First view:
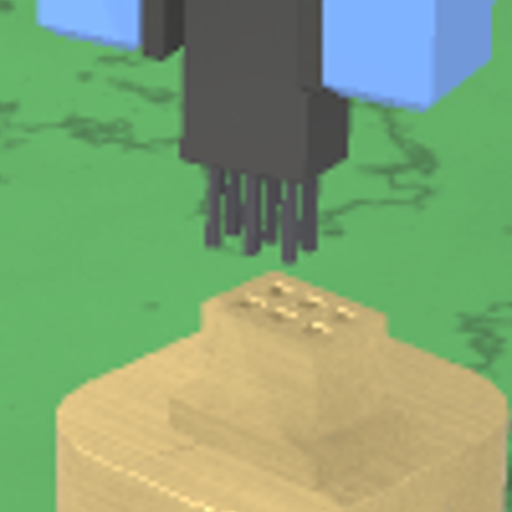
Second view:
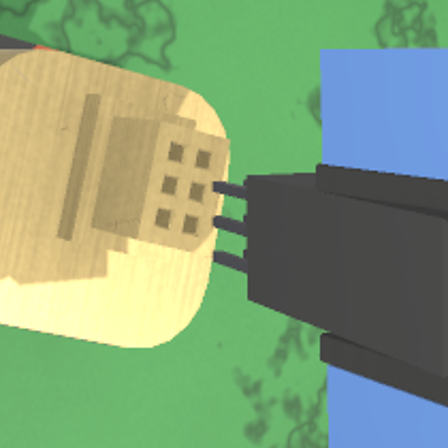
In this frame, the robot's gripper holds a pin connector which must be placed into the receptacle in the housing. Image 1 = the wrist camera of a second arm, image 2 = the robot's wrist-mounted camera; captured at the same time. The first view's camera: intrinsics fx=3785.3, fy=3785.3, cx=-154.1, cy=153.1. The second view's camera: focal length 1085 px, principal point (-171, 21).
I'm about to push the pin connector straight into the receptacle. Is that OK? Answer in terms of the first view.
Not yet. Tilt the pin connector's tail end 5 deg nearer to the camera, pivoting on its leading end. Twist it 15 deg clockwise, as seen from its tail end. Shift the pin connector 2.9 mm to the right. Then slide it straight in.
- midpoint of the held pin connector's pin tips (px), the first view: (260, 248)
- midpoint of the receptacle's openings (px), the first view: (294, 308)
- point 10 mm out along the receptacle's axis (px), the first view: (297, 200)
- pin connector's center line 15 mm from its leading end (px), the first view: (267, 77)
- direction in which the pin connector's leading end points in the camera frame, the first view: [0.00, 0.95, 0.32]
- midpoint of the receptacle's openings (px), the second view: (184, 188)
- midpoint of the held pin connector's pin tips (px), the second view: (232, 220)
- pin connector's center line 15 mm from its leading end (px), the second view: (337, 250)
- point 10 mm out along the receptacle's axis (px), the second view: (250, 201)
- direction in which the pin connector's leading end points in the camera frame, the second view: [-0.25, 0.00, 0.97]
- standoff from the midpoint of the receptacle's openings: 5.6 mm
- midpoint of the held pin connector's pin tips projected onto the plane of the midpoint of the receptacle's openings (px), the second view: (196, 212)
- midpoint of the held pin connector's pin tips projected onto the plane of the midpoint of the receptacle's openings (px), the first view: (259, 308)

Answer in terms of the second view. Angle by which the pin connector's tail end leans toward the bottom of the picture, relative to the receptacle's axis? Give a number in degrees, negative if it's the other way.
2

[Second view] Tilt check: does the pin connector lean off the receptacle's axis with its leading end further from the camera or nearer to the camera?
further
